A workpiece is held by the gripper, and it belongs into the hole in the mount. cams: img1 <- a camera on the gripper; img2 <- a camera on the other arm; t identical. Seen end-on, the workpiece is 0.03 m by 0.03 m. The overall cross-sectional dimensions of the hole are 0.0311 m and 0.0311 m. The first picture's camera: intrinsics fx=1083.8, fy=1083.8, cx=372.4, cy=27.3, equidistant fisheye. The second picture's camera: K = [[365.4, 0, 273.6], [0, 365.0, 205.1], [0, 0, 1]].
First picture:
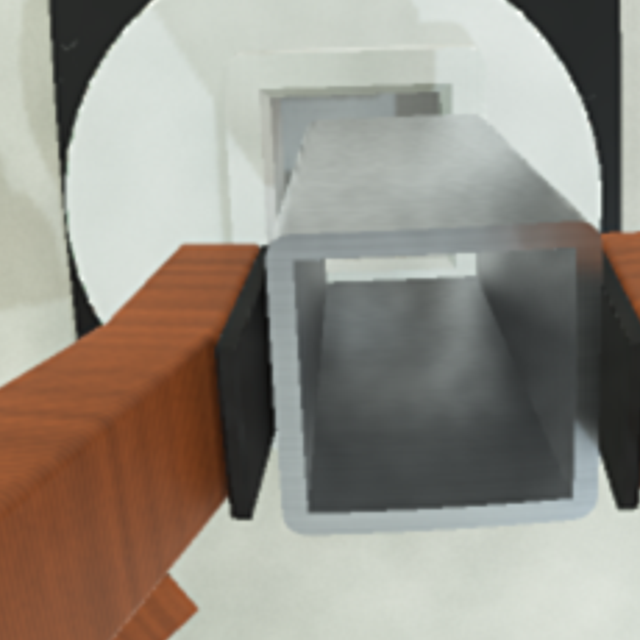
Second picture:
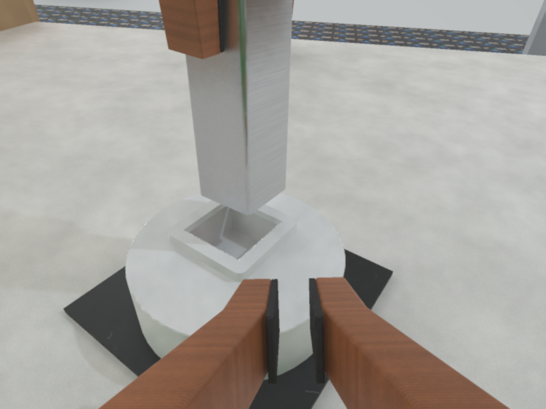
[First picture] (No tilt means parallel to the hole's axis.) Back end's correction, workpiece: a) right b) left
b

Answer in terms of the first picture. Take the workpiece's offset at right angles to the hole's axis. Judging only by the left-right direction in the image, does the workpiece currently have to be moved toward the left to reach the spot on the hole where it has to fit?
Yes

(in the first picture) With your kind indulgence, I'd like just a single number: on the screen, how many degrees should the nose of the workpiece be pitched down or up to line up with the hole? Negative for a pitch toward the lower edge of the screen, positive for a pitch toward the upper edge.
+3°
